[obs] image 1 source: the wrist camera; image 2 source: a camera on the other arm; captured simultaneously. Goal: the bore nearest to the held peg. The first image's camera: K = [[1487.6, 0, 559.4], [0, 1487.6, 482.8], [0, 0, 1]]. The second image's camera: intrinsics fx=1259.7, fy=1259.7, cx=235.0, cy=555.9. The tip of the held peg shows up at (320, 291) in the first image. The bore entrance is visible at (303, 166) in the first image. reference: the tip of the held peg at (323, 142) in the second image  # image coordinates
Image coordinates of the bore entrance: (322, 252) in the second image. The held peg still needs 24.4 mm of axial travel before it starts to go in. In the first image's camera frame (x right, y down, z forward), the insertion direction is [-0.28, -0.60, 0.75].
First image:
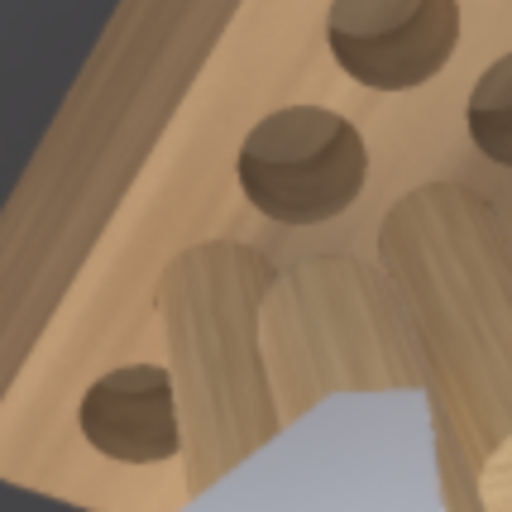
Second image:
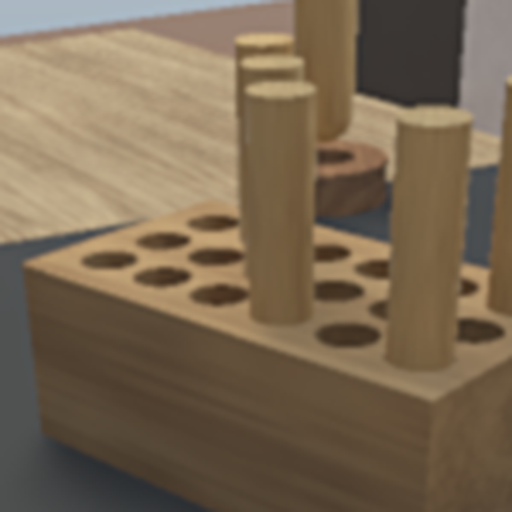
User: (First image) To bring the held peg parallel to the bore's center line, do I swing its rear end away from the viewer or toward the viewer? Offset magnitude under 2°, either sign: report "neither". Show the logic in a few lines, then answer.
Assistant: Tip at (320, 291)
10 mm back along its center line: (339, 350)
If it were straight, that would be at (339, 350)
The difference has a component of 0.0 px toward the viewer
At about 9.72 px/mm, that's 0.0 / 9.72 = 0.0 mm
Its rear end leans asin(0.0 / 10) = 0° that way
=> neither
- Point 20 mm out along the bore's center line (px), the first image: (336, 260)
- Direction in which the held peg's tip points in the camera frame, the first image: [-0.28, -0.60, 0.75]
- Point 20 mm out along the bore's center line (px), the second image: (324, 165)
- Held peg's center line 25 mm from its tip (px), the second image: (325, 21)
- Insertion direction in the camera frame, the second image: [0.02, 0.84, 0.54]
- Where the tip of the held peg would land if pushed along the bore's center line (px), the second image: (321, 249)
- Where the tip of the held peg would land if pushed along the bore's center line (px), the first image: (282, 172)
